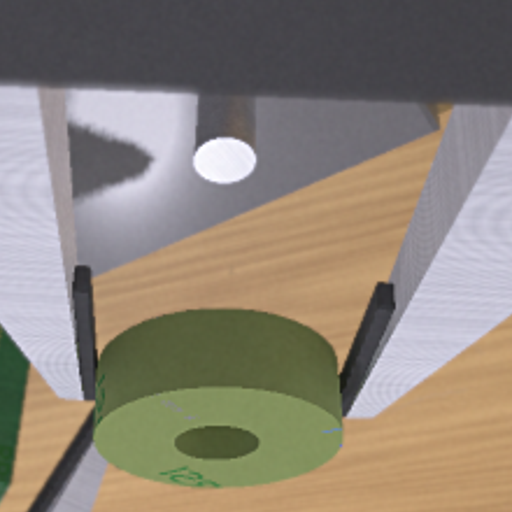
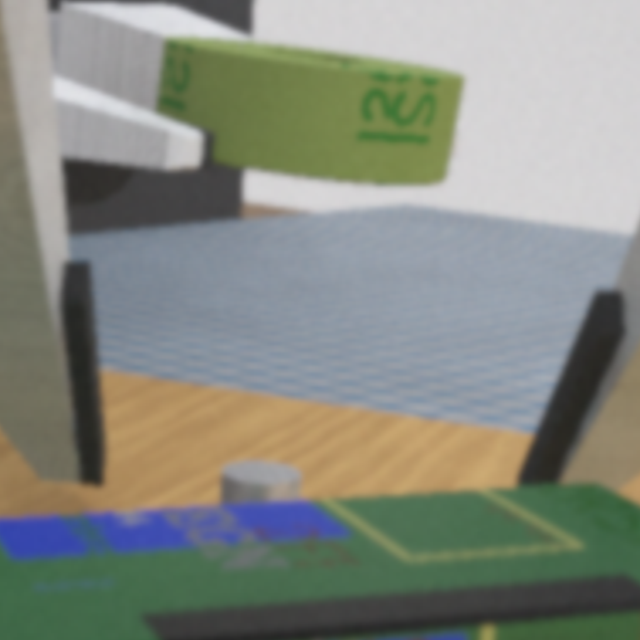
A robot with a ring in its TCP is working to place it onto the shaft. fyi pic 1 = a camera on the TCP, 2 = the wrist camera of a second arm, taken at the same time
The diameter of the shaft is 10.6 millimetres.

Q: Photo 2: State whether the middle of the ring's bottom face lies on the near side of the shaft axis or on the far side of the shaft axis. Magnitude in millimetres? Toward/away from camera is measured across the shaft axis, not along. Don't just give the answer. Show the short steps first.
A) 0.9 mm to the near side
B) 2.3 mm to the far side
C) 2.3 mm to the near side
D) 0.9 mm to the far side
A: Photo 2: leading end at (297, 158), shaft at (261, 472)
Photo 1: leading end at (215, 369), shaft at (224, 161)
Let g be the gap along the axis, d the offset away from photo 2's camera, and s the offset to the right in photo 2
s ≈ 2.0 mm
In photo 2 it looks 39.0 mm out along the axis: 0.96 g + 0.28 d = 39.0
In photo 1 it looks -0.3 mm across the axis (right is positive): 0.73 d + 0.68 s = -0.3
Solving: g = 41.3 mm, d = -2.3 mm
So: C
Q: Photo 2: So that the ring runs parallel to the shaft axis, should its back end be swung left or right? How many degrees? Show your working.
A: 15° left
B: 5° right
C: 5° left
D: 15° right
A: Leading end at (297, 158)
10 mm back along its center line: (310, 76)
If it were straight, that would be at (303, 75)
The difference has a component of 7.3 px right
At about 8.26 px/mm, that's 7.3 / 8.26 = 0.9 mm
Its back end leans asin(0.9 / 10) = 5° that way, so its leading end points left
So: C
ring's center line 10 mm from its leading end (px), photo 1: (216, 428)
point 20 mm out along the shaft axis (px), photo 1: (221, 250)
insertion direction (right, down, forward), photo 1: [0.10, -0.85, 0.51]
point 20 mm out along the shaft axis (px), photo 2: (270, 323)
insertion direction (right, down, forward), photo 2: [-0.03, 0.96, 0.29]
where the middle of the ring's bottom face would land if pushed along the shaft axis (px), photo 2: (276, 477)
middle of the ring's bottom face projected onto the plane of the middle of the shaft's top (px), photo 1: (222, 173)
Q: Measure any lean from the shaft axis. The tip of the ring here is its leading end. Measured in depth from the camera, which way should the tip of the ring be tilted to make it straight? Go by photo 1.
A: Away from the camera
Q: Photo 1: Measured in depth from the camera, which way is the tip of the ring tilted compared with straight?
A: Toward the camera
